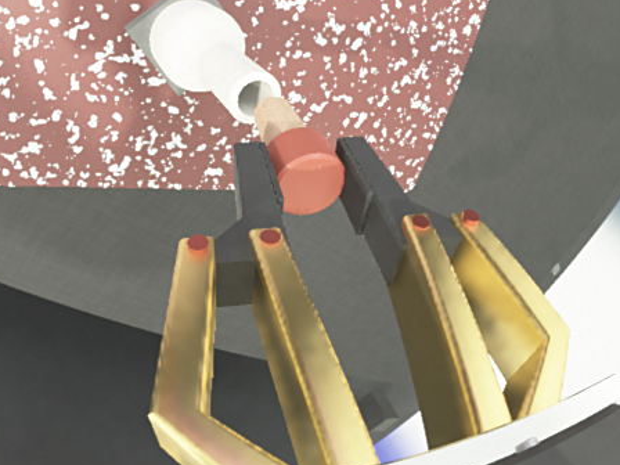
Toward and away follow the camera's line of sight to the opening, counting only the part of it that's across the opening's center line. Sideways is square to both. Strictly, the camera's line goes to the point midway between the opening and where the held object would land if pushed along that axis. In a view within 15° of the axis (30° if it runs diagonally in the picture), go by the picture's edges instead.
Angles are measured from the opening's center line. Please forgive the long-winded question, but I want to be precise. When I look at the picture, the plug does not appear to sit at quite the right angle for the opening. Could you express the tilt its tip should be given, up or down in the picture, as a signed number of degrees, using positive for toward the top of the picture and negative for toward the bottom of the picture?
-10°

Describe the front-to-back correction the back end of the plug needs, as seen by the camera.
Leaning away from the camera

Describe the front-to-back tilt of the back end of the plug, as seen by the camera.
Leaning toward the camera

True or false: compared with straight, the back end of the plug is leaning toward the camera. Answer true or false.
true

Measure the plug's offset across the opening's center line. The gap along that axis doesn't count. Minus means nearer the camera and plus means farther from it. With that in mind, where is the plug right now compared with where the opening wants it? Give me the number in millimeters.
-2.6 mm
